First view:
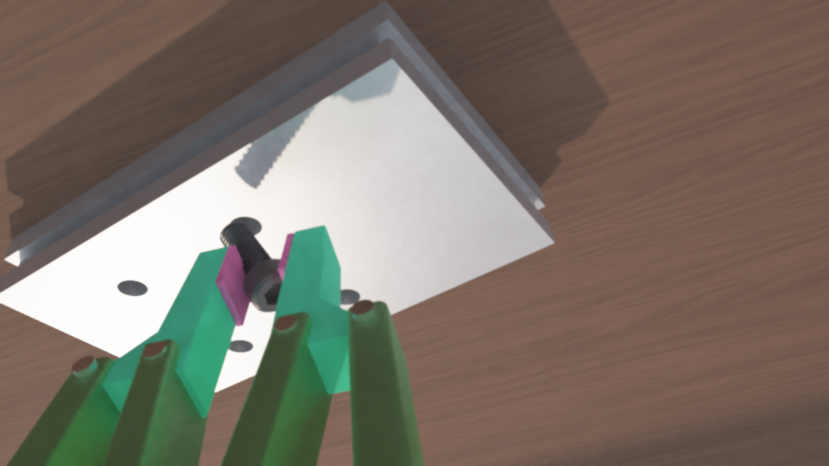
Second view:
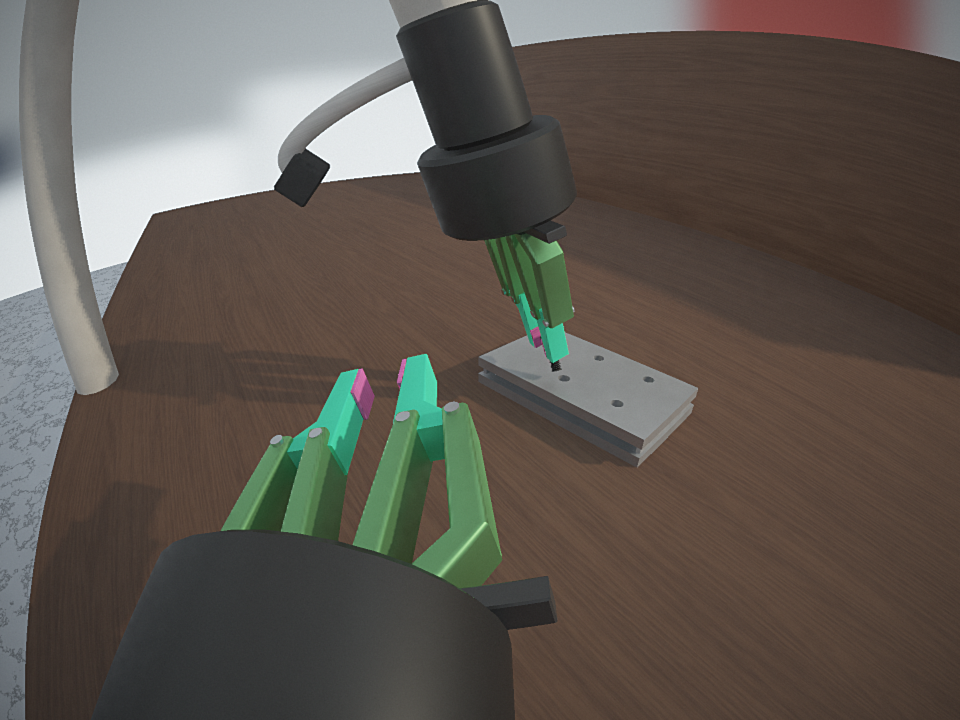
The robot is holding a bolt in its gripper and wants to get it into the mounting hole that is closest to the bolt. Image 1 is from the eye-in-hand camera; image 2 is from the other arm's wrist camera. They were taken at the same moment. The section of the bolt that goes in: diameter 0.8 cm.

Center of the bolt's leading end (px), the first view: (233, 233)
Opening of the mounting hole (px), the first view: (245, 226)
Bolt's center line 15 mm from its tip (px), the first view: (258, 266)
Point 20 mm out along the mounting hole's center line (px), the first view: (241, 287)
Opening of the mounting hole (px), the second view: (564, 378)
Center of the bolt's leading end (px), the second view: (556, 370)
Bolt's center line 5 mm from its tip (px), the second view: (555, 363)
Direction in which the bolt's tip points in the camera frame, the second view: [0.22, 0.97, 0.03]
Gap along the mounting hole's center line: 7.5 mm
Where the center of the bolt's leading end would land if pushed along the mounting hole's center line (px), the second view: (555, 380)
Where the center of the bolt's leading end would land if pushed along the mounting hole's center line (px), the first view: (235, 211)

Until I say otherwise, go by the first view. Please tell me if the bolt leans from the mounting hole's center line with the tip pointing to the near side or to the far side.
Far side

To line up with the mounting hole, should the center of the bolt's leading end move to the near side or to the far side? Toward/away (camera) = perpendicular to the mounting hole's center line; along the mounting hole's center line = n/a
Far side

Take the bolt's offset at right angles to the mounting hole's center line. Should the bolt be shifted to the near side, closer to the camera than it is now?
No

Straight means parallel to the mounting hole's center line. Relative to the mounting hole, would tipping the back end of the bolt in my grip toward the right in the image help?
No

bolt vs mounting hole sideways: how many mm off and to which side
3.0 mm, left

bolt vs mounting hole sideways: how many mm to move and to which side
3.0 mm, right

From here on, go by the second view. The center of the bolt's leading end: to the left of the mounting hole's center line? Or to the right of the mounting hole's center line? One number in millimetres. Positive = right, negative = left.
-5.6

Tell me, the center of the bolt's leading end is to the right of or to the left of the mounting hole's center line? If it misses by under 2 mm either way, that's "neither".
Left

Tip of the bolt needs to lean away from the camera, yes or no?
Yes

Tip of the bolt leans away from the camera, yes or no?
No
